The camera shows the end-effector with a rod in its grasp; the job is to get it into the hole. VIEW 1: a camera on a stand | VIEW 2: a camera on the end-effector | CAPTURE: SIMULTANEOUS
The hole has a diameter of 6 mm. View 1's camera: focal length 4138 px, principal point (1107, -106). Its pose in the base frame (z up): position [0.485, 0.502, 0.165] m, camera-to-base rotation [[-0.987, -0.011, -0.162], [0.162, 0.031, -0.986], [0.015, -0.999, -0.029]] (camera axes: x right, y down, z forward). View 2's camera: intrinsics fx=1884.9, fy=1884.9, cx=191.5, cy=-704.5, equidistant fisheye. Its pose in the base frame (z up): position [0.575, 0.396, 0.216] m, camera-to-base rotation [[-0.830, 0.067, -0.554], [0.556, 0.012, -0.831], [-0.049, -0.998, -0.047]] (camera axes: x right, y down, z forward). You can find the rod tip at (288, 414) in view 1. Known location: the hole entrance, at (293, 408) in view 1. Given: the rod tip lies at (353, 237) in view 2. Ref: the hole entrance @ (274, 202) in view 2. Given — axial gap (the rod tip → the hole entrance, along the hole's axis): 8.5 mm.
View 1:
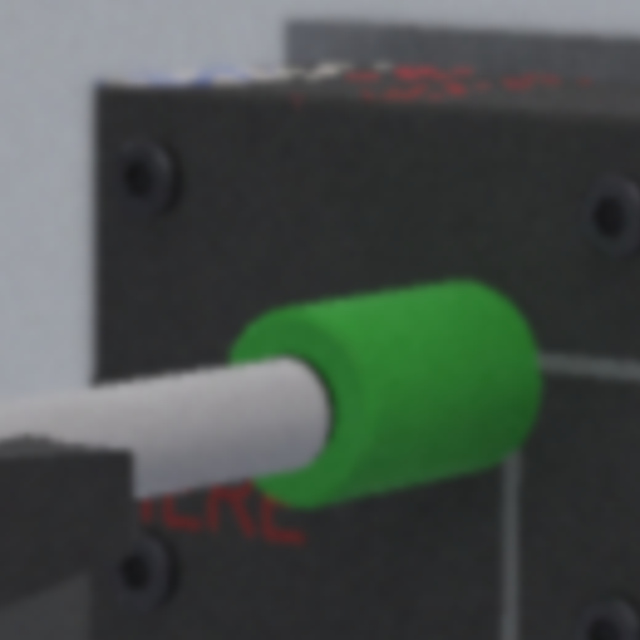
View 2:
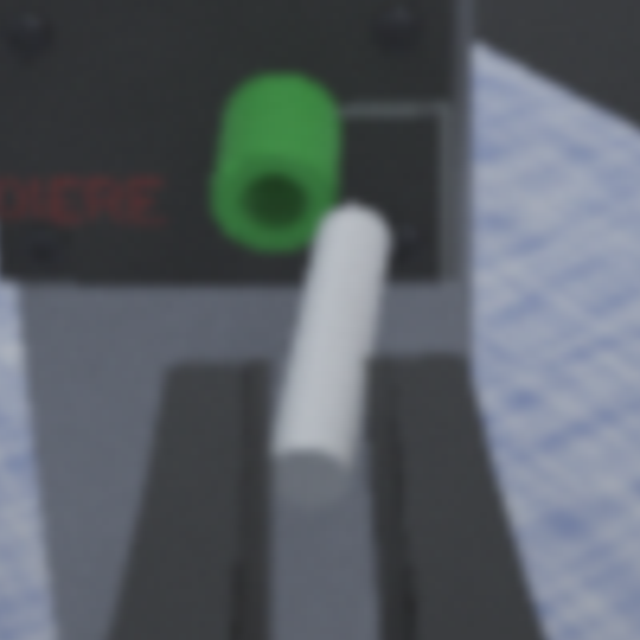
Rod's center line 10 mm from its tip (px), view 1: (140, 439)
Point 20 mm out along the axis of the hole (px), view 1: (27, 459)
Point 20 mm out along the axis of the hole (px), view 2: (263, 328)
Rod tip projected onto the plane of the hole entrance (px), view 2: (353, 187)
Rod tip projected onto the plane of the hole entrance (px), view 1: (394, 394)
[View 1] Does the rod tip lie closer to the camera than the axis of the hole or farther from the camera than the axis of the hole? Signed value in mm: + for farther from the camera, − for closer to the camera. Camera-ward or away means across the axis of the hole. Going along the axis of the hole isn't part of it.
-7.0
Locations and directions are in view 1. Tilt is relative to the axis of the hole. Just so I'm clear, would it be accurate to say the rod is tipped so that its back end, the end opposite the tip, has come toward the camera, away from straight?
No
